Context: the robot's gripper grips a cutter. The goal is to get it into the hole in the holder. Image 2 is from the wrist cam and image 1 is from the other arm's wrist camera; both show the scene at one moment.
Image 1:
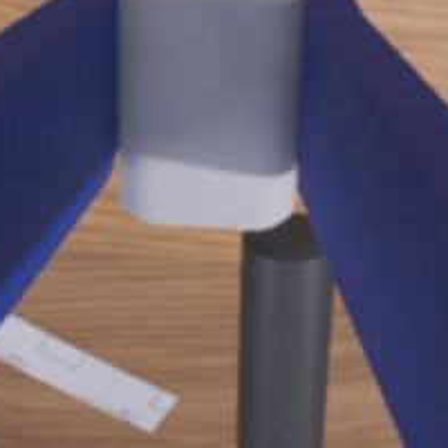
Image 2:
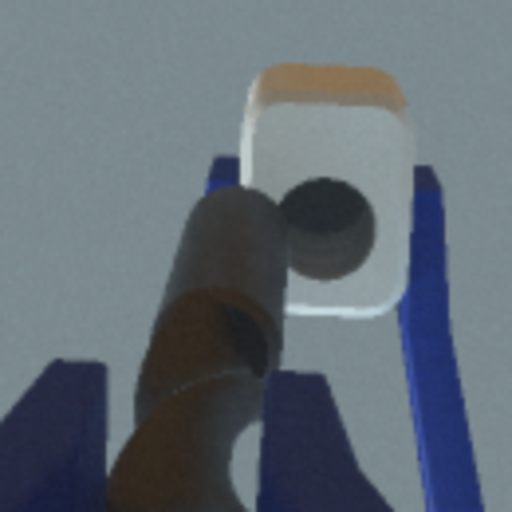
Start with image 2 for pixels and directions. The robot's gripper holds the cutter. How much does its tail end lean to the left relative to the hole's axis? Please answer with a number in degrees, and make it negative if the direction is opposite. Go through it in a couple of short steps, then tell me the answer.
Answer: Leading end at [236, 235]
50 mm back along its center line: [214, 354]
If it were straight, that would be at [218, 345]
The difference has a component of 3.5 px to the left
At about 10.69 px/mm, that's 3.5 / 10.69 = 0.3 mm
Its tail end leans asin(0.3 / 50) = 0° that way
=> 0
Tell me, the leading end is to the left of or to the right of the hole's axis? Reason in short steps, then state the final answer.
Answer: Leading end at [236, 235], hole at [324, 229]
Gap along the axis ≈ 5.3 mm
Pushed straight in, it lands at [238, 226]
Its miss has a component of 85.9 px to the left
Scale that way ≈ 8.2 px/mm
Offset = 85.9 / 8.2 = 10.5 mm
=> left
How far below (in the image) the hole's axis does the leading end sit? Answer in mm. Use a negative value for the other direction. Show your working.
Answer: Leading end at [236, 235], hole at [324, 229]
Gap along the axis ≈ 5.3 mm
Pushed straight in, it lands at [238, 226]
Its miss has a component of 3.7 px toward the top of the picture
Scale that way ≈ 8.03 px/mm
Offset = 3.7 / 8.03 = 0.5 mm
=> -0.5
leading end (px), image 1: [290, 229]
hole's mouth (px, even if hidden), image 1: [209, 190]
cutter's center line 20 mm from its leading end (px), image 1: [284, 353]
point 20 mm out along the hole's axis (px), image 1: [207, 317]
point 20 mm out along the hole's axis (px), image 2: [326, 265]
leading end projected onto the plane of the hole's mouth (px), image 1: [291, 194]
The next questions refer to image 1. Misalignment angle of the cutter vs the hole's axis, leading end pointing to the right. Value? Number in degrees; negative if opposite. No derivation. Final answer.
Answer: 0
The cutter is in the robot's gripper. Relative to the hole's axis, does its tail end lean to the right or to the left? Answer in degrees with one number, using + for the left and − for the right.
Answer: 0
